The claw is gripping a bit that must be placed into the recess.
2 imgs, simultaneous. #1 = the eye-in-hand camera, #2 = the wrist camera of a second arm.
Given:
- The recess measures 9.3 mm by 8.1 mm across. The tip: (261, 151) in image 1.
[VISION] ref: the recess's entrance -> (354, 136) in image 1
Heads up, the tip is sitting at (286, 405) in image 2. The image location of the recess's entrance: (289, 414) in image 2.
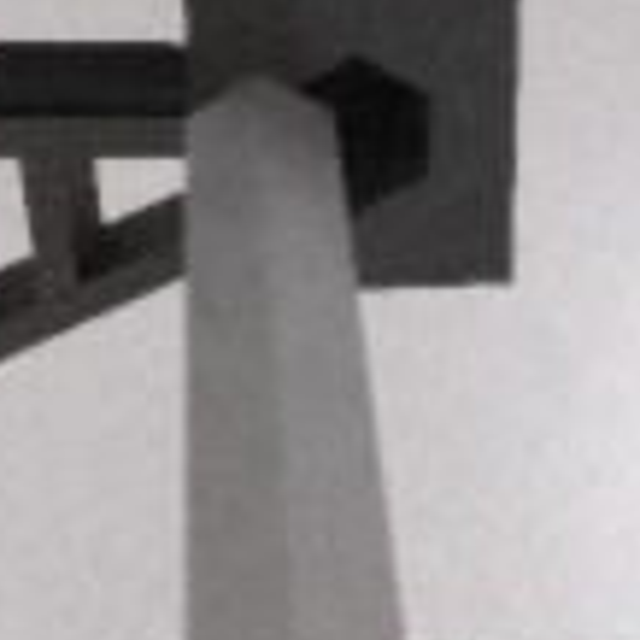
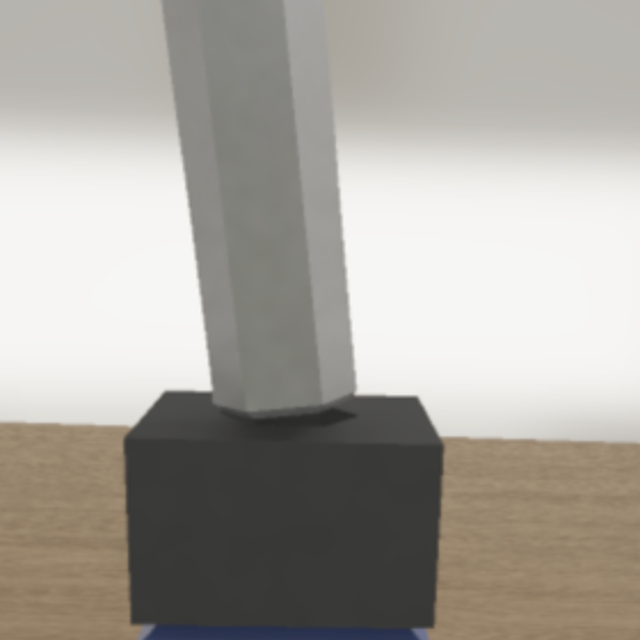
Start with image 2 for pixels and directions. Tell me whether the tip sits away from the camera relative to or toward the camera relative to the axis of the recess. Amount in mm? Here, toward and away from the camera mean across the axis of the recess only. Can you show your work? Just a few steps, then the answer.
Image 2: tip at (286, 405), recess at (289, 414)
Image 1: tip at (261, 151), recess at (354, 136)
Let g be the gap along the axis, d the offset away from image 2's camera, and s the offset to the right in image 2
s ≈ -0.2 mm
In image 2 it looks 0.5 mm out along the axis: 0.98 g + 0.18 d = 0.5
In image 1 it looks -5.0 mm across the axis (right is positive): 1.0 d - 0.07 s = -5.0
Solving: g = 1.4 mm, d = -5.0 mm
So: 5.0 mm toward
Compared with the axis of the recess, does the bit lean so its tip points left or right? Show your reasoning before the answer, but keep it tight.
Tip at (286, 405)
20 mm back along its center line: (247, 48)
If it were straight, that would be at (289, 47)
The difference has a component of 41.7 px left
At about 18.15 px/mm, that's 41.7 / 18.15 = 2.3 mm
Its rear end leans asin(2.3 / 20) = 7° that way, so its tip points right
So: right
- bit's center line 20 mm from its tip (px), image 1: (272, 305)
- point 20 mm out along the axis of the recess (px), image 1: (378, 330)
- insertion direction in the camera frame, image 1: [-0.06, -0.65, 0.75]
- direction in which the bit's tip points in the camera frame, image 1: [-0.06, -0.56, 0.83]
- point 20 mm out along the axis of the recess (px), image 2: (292, 85)
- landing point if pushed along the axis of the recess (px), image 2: (286, 429)
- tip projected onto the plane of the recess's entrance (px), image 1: (260, 139)
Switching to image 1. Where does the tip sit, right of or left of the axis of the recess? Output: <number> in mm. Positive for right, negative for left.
-5.0
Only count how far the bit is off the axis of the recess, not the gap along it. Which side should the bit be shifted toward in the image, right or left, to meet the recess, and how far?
Right, 5.0 mm
